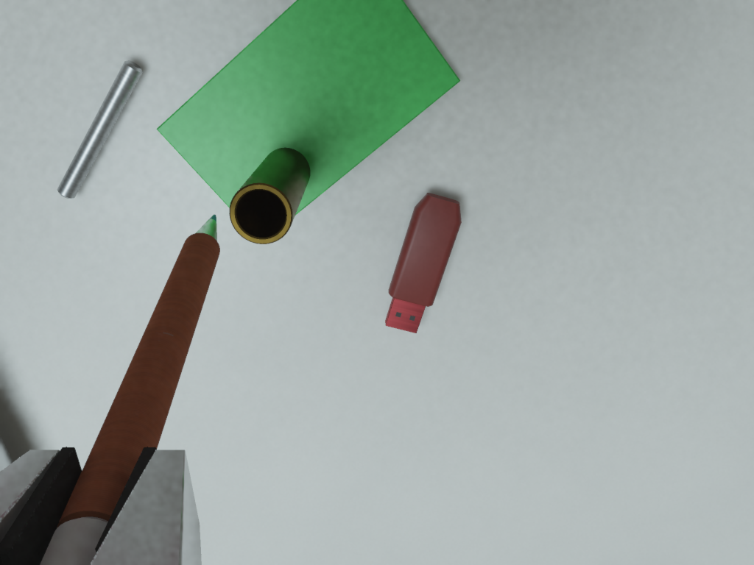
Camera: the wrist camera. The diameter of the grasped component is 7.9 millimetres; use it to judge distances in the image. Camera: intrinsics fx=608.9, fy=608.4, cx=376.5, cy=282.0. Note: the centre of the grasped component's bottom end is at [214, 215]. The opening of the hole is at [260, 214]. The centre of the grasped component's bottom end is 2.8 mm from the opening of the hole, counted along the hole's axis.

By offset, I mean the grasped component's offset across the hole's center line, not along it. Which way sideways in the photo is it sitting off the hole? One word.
left
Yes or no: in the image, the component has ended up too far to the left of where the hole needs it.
Yes
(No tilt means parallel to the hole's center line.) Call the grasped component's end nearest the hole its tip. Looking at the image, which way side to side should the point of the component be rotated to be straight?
Right
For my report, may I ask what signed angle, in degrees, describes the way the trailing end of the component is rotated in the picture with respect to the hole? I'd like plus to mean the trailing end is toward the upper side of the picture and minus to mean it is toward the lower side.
-8°
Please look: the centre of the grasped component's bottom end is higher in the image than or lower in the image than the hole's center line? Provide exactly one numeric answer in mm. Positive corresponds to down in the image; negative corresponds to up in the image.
0
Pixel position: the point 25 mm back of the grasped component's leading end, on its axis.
[196, 262]
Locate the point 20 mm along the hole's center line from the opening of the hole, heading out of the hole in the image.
[246, 238]
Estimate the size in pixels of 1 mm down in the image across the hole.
3.8
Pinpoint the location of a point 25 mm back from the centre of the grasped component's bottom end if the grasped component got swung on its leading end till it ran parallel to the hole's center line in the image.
[187, 247]
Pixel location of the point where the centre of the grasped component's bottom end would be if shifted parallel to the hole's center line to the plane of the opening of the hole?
[217, 212]
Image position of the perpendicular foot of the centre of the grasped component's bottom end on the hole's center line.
[259, 217]
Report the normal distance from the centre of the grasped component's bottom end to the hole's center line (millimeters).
11
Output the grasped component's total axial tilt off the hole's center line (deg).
9
